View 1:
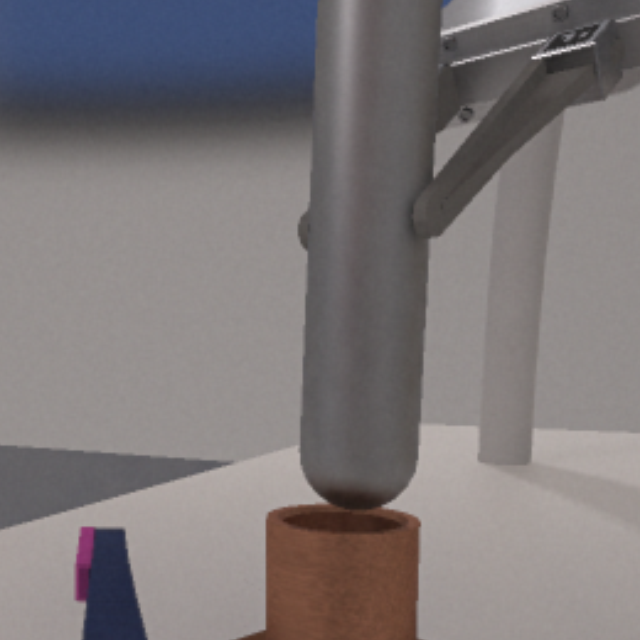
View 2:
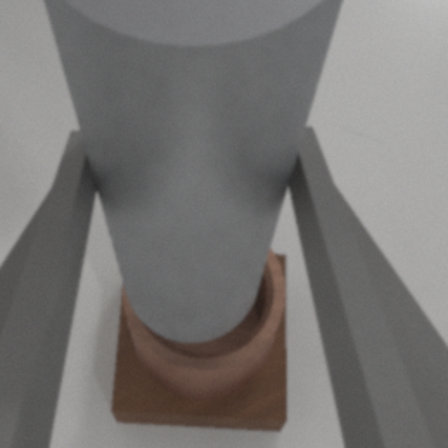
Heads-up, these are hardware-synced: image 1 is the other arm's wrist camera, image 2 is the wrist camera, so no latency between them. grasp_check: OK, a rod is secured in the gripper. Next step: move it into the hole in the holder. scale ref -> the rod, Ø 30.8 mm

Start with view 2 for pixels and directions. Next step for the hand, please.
Swing the rod's rear end 3° to the far side, pivoting on its tip. Shift the rod 3.1 mm right and 1.8 mm to the far side. Then guide it straight in.
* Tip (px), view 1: (355,509)
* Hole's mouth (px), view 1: (341,517)
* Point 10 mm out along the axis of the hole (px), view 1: (342,481)
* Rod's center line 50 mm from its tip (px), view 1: (363,323)
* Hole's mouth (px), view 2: (203,288)
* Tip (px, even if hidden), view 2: (191,291)
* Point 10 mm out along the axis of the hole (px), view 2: (204,274)
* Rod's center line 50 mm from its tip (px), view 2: (191,220)
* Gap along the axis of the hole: 2.6 mm
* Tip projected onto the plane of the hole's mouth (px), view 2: (191,294)
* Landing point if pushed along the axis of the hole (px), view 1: (355,518)
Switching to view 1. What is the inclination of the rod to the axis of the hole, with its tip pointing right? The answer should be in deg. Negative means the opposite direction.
-1
